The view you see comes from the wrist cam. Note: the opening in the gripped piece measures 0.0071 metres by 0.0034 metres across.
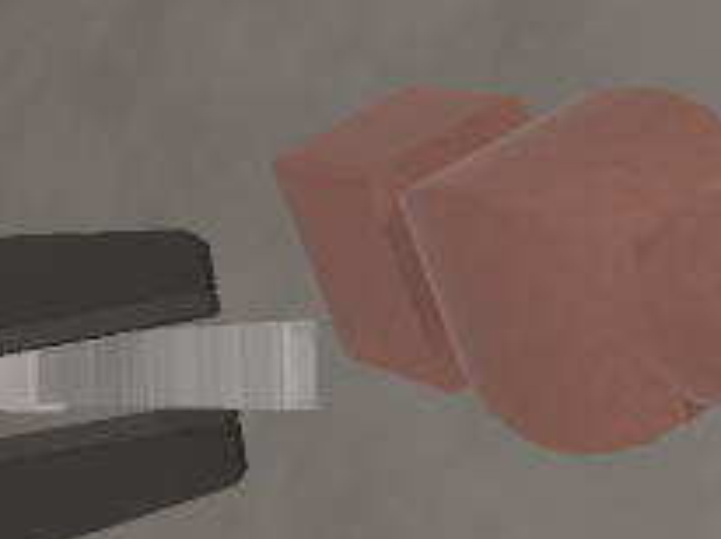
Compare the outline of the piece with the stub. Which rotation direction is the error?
Counterclockwise

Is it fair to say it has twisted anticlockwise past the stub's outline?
Yes
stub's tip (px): (306,365)
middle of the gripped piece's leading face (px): (380,224)
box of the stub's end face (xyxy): [290, 323, 321, 406]
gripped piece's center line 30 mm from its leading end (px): (651,280)
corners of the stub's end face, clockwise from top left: (290,324), (319,323), (321,405), (292,406)
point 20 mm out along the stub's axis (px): (453,361)
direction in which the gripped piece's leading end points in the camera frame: [-0.37, -0.17, 0.91]
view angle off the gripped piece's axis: 30°
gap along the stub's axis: 11.0 mm
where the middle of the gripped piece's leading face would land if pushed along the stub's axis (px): (303,235)
